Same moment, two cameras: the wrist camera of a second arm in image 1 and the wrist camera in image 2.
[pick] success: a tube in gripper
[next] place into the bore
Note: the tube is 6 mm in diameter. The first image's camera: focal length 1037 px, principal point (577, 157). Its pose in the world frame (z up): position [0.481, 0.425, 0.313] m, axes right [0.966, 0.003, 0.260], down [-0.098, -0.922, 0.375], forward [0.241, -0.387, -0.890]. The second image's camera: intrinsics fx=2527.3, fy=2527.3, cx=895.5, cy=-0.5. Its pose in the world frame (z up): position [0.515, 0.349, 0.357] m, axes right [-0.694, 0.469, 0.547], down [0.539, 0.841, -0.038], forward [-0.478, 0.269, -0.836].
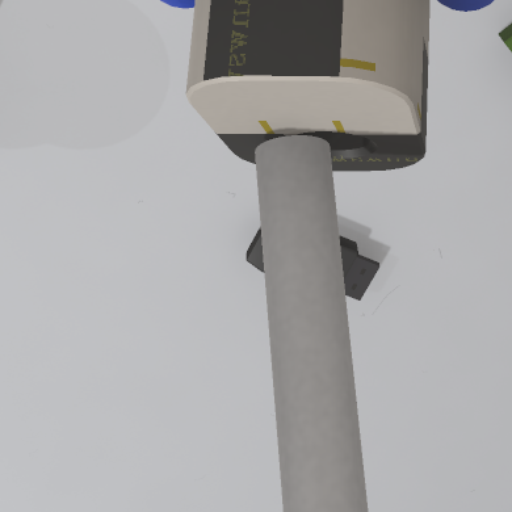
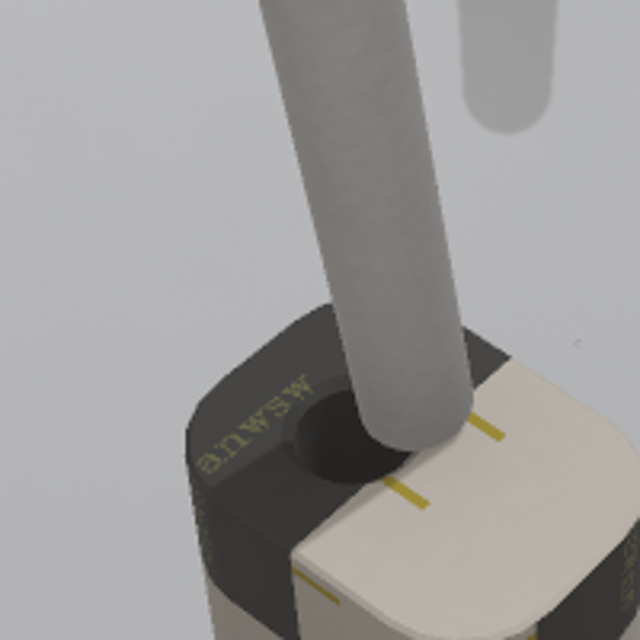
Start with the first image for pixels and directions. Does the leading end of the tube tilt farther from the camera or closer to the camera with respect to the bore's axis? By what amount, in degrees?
Farther, 5 degrees
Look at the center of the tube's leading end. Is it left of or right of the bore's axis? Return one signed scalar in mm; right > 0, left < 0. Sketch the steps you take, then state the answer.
Leading end at (292, 149), bore at (331, 145)
Gap along the axis ≈ 0.9 mm
Pushed straight in, it lands at (293, 139)
Its miss has a component of 38.6 px left
Scale that way ≈ 12.25 px/mm
Offset = 38.6 / 12.25 = 3.2 mm
Answer: -3.2
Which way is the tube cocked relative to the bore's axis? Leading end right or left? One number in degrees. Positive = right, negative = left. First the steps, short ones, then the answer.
Leading end at (292, 149)
20 mm back along its center line: (314, 390)
If it were straight, that would be at (276, 395)
The difference has a component of 38.3 px right
At about 13.41 px/mm, that's 38.3 / 13.41 = 2.9 mm
Its tail end leans asin(2.9 / 20) = 8° that way, so its leading end points left
Answer: -8
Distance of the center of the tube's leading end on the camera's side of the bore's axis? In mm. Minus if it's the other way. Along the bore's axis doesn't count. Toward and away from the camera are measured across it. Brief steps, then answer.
The first image: leading end at (292, 149), bore at (331, 145)
The second image: leading end at (416, 400), bore at (355, 428)
Let g be the gap along the axis, d the offset away from the first image's camera, and s the offset to the right in the first image
s ≈ -3.2 mm
In the first image it looks 0.5 mm out along the axis: 0.95 g + 0.3 d + 0.01 s = 0.5
In the second image it looks 3.3 mm across the axis (right is positive): -0.5 d - 0.86 s = 3.3
Solving: g = 0.9 mm, d = -1.1 mm
Answer: 1.1
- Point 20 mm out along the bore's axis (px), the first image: (318, 385)
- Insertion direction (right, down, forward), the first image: [-0.02, -0.96, 0.29]
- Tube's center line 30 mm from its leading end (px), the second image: (343, 52)
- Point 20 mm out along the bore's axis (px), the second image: (331, 161)
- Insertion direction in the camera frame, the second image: [-0.08, 0.75, 0.66]
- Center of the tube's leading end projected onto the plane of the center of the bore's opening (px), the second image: (417, 411)
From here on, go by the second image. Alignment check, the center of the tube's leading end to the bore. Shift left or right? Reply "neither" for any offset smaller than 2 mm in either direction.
Left
